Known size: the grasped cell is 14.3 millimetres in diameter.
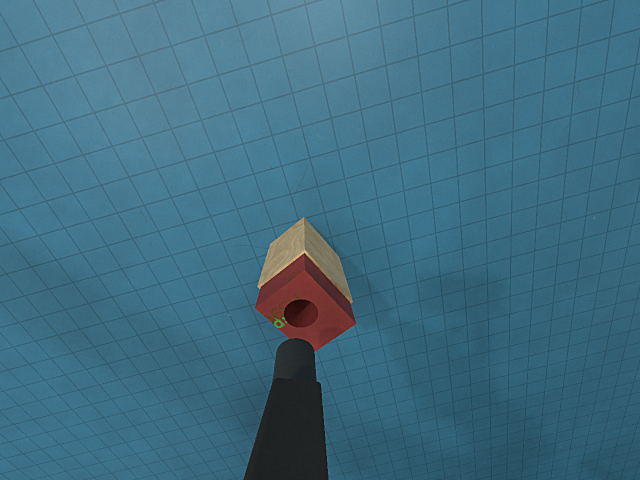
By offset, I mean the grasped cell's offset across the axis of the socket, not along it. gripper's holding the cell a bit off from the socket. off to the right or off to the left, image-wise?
to the left
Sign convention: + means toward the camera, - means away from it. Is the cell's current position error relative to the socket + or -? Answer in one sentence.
The error is +.
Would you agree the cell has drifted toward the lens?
Yes
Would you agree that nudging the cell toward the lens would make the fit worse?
Yes
